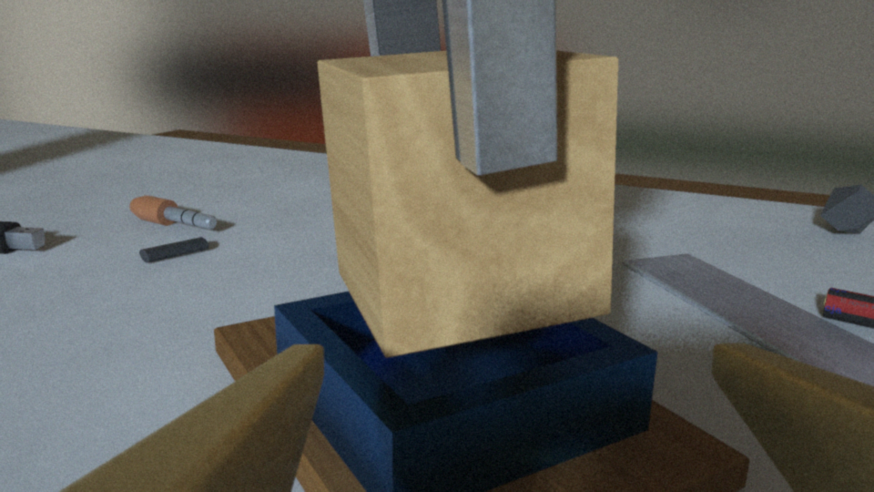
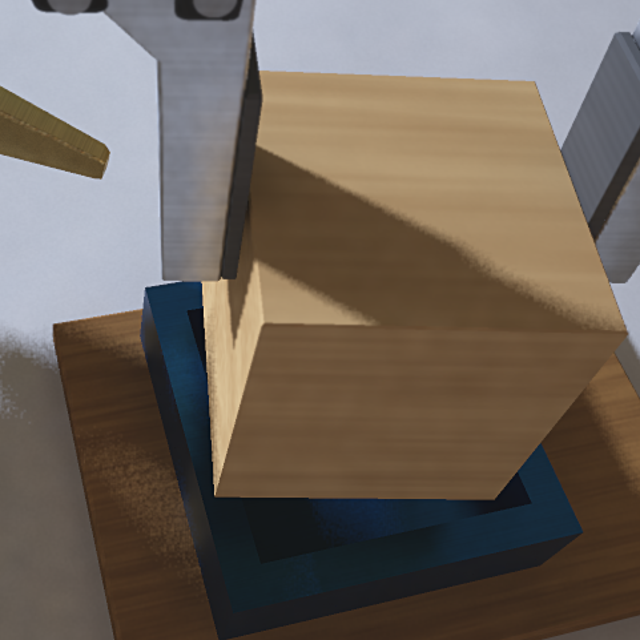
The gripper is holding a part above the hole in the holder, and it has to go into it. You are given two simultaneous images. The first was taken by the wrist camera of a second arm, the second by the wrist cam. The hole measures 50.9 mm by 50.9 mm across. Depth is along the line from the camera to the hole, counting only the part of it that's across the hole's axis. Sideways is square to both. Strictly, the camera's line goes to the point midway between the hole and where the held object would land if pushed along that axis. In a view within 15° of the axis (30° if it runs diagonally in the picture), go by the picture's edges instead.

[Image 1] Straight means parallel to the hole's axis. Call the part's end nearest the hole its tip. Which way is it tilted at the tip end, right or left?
right
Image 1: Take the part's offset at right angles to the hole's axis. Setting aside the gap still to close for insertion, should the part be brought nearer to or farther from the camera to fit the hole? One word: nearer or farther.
farther
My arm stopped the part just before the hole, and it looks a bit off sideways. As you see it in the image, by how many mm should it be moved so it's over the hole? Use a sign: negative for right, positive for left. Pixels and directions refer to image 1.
+1.8 mm
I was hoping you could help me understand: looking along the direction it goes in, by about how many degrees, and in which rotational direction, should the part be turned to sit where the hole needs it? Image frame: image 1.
12° counterclockwise
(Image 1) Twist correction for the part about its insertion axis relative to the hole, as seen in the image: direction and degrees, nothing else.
counterclockwise 12°
